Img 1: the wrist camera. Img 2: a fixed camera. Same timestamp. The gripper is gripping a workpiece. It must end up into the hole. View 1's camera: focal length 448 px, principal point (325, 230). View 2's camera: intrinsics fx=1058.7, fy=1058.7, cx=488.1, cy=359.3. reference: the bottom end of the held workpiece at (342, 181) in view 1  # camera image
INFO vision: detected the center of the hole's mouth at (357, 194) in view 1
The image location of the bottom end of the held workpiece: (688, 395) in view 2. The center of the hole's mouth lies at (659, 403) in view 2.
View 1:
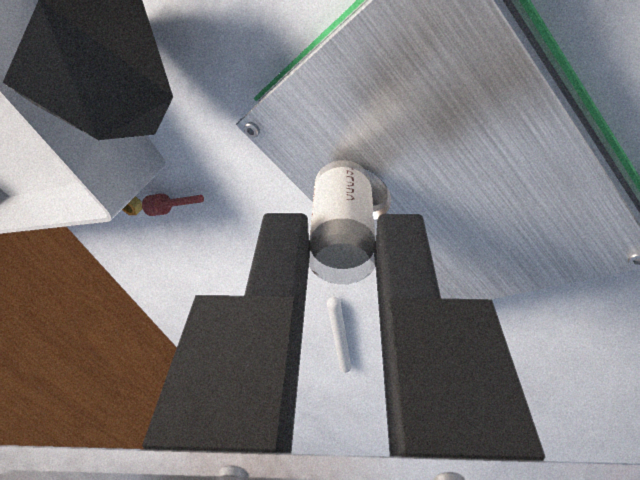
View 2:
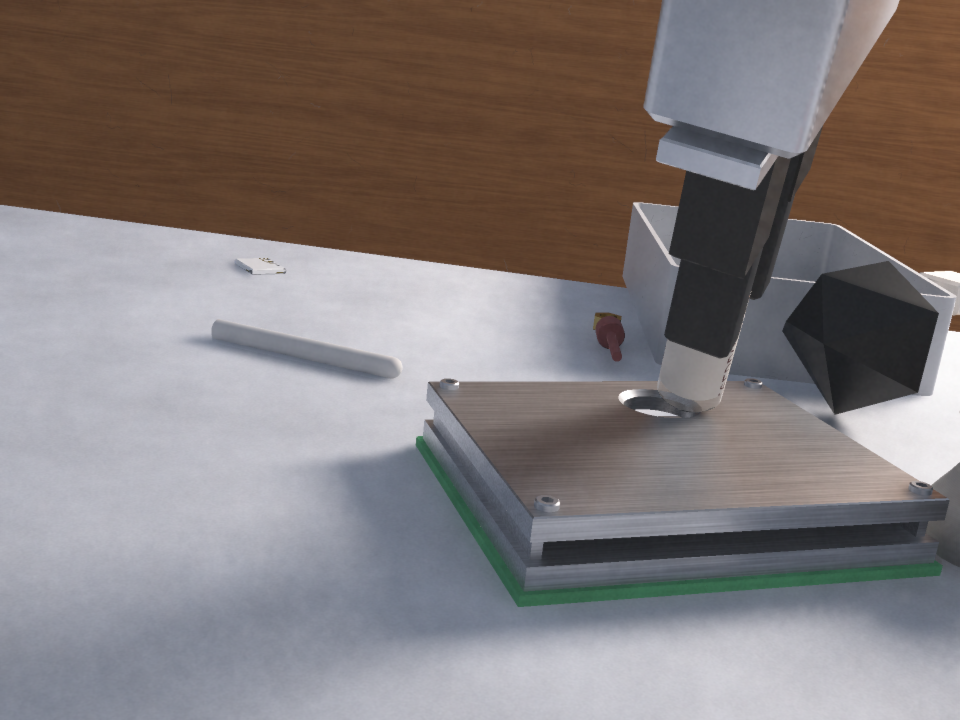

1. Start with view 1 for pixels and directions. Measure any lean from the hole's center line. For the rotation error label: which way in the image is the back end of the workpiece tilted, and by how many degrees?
Right, 15.5°
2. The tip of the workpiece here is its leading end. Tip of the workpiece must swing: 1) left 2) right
2
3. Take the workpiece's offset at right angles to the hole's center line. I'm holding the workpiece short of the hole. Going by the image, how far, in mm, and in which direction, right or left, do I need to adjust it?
7.2 mm, right
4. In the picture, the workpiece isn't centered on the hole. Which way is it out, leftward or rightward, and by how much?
Leftward, 7.2 mm
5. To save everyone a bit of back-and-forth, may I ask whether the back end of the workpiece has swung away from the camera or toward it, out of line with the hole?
Toward
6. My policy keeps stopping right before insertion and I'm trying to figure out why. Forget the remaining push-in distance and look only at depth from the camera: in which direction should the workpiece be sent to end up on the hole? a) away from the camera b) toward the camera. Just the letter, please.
a
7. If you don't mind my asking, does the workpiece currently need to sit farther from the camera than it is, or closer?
farther
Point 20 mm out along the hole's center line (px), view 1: (339, 229)
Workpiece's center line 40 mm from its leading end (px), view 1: (342, 252)
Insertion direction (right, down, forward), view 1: [0.37, -0.68, 0.63]
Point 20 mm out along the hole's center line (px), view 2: (669, 343)
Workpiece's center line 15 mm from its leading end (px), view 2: (697, 359)
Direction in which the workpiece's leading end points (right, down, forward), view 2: [-0.07, 0.78, 0.62]
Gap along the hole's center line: 3.2 mm
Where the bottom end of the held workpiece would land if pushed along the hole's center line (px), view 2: (686, 404)
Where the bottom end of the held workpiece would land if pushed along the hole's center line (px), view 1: (345, 176)
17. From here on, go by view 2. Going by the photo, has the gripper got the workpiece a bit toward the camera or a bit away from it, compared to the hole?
A bit away from the camera, 3.0 mm.
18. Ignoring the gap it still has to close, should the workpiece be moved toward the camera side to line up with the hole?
Yes
